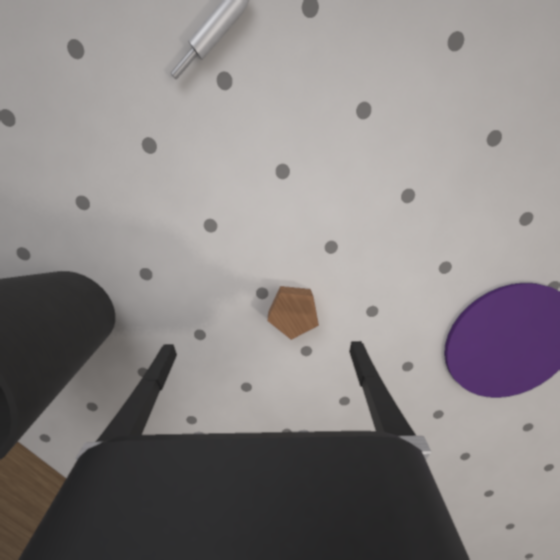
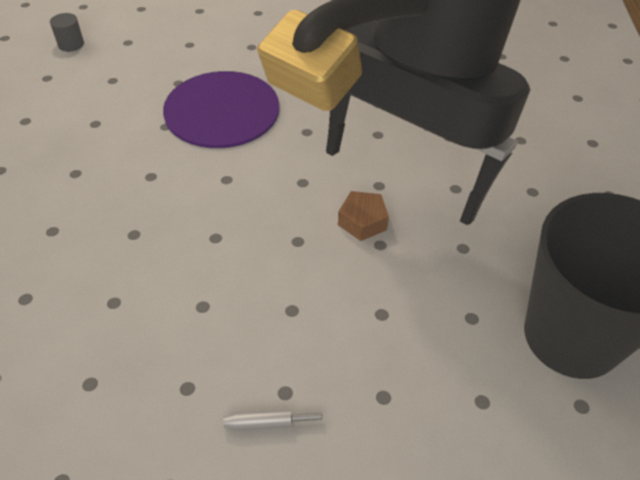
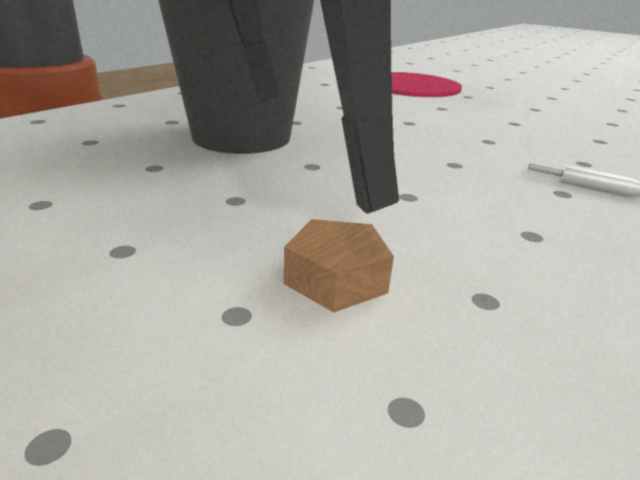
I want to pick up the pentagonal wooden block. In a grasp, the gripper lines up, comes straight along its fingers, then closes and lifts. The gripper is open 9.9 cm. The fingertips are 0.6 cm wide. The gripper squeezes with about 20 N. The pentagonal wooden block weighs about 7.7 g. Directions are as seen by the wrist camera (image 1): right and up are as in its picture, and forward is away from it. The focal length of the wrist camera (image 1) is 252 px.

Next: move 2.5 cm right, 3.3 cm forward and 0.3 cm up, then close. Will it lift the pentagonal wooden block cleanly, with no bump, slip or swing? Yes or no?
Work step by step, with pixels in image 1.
Open fingertips: (231, 331) and (372, 329)
Their height above the table: 1.3 cm
Way in: clear.
The fingers overlap it by 0.3 cm from their tips.
They meet a corner or a slope.
That's too steep for friction to hold.
Answer: No
